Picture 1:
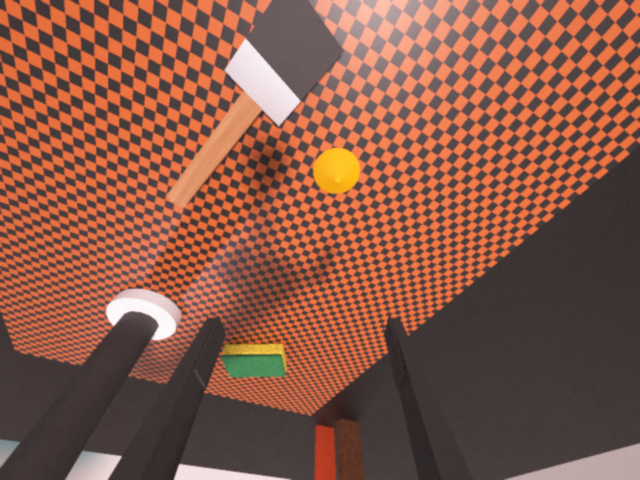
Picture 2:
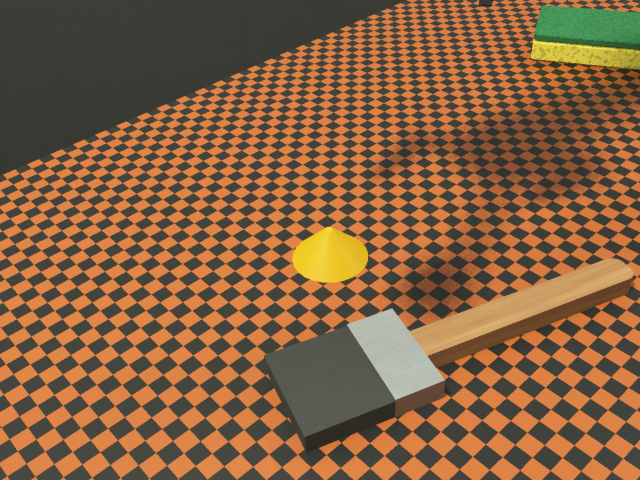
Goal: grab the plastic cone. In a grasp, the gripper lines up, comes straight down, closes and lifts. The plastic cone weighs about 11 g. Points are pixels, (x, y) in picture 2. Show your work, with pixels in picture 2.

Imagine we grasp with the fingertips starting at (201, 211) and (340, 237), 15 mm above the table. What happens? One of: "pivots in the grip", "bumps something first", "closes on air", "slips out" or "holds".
Way in: a finger hits the plastic cone at (340, 239).
Answer: bumps something first
